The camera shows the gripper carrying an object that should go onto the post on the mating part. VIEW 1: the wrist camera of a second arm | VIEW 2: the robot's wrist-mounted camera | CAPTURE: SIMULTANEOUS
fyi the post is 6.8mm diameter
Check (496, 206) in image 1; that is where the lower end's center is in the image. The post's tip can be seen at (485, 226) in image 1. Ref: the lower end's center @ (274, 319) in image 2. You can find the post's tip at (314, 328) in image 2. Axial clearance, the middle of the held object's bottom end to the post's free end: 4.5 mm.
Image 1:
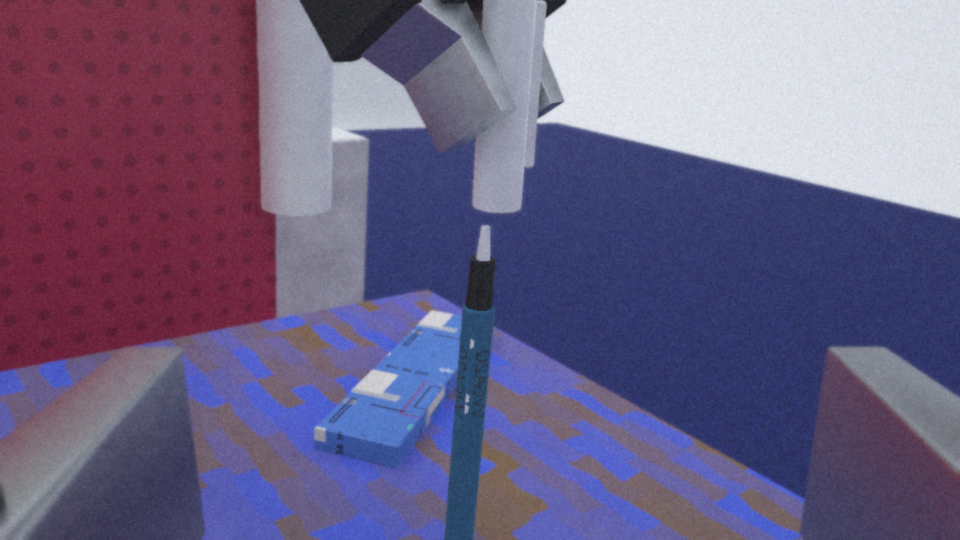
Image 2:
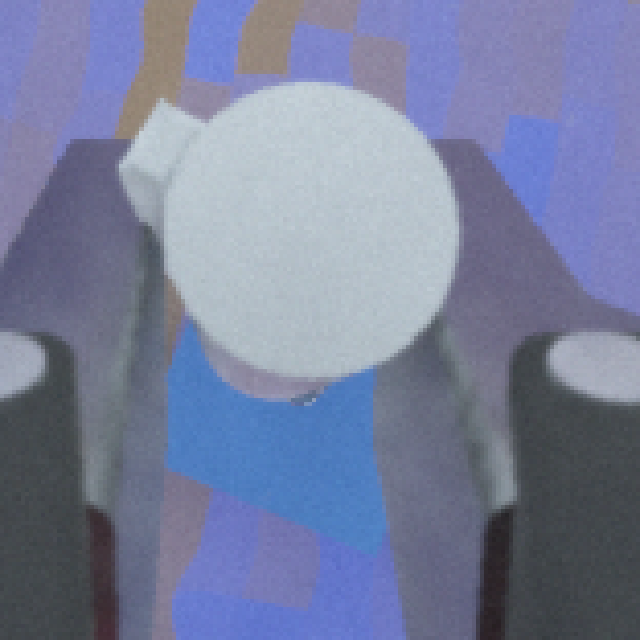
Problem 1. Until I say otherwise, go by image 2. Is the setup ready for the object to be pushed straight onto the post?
No. Tilt the object's top 2° left, pivoting on its lower end. Move the object 3.2 mm right. Then guide it straight on.
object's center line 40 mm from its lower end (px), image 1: (507, 35)
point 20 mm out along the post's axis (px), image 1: (492, 144)
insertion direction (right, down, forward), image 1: [-0.08, 0.94, 0.32]
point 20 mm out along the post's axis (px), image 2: (321, 306)
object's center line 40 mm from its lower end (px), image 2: (300, 253)
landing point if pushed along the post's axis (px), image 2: (274, 324)
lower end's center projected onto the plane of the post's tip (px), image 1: (495, 224)
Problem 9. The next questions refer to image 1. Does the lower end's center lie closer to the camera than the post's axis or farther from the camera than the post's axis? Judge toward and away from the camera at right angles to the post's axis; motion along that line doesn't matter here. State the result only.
farther
